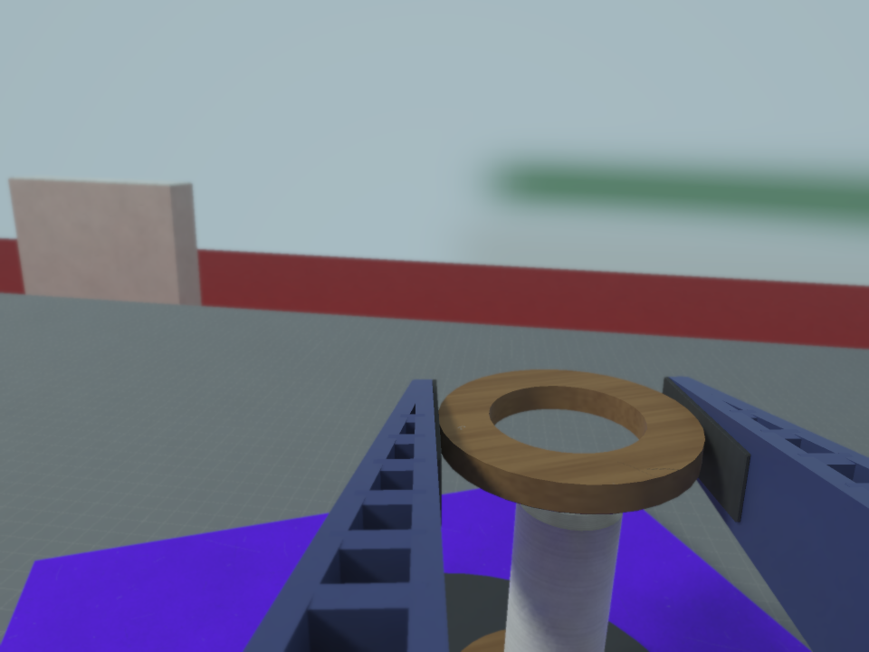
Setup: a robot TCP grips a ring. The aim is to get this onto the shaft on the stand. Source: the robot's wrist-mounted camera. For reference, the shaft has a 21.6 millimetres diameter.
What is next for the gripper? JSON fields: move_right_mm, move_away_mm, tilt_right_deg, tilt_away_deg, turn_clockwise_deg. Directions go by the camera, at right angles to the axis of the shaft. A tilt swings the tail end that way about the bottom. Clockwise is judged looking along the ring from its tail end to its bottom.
{"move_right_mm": 2.2, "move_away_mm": 1.7, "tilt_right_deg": 2, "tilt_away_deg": 2, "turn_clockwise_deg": 0}
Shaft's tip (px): (570, 491)
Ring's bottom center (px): (564, 441)
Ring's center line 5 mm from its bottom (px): (565, 418)
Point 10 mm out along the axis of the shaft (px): (574, 447)
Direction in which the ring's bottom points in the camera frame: [0.00, 0.96, 0.29]
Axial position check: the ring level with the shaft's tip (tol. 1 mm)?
No
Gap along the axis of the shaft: 12 mm
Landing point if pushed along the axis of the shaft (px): (558, 494)
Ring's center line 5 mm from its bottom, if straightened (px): (566, 418)
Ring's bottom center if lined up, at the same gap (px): (575, 439)
